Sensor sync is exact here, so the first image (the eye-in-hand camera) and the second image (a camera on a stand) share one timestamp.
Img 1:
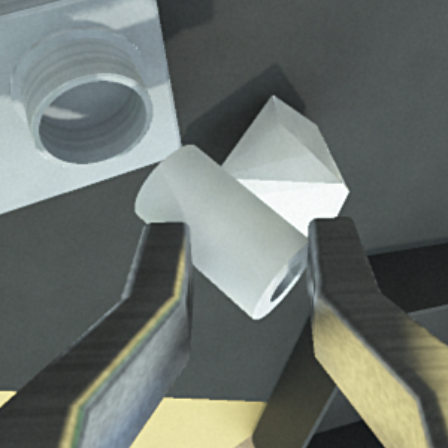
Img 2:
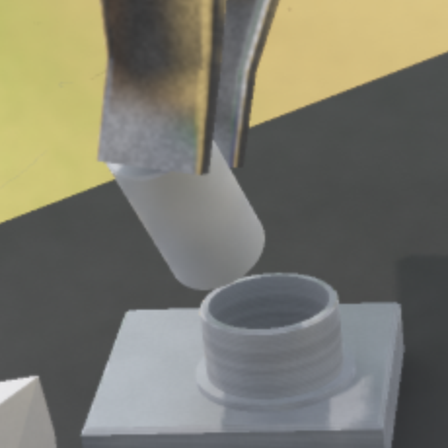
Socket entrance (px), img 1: (94, 123)
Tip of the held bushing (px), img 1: (167, 180)
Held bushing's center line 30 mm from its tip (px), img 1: (286, 281)
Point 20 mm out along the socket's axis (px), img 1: (118, 194)
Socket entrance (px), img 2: (268, 301)
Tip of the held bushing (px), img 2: (217, 249)
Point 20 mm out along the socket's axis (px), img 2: (258, 197)
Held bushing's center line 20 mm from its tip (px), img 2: (174, 176)
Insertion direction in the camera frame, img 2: [0.11, 0.93, 0.35]
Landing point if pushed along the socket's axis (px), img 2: (226, 328)
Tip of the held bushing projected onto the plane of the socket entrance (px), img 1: (146, 131)
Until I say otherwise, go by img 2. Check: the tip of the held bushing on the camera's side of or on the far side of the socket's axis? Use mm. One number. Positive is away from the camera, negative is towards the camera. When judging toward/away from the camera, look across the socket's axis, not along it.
-9
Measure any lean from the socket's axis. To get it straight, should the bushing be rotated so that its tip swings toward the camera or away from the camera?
Toward the camera
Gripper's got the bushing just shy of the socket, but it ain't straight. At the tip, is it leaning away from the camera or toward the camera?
Away
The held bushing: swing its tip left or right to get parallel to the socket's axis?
Left
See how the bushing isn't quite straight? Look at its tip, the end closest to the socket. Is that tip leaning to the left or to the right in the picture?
Right
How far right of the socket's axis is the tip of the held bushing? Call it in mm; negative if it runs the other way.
-8
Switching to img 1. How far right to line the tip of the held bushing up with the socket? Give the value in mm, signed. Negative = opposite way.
-9
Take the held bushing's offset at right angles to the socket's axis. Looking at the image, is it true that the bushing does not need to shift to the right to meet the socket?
Yes
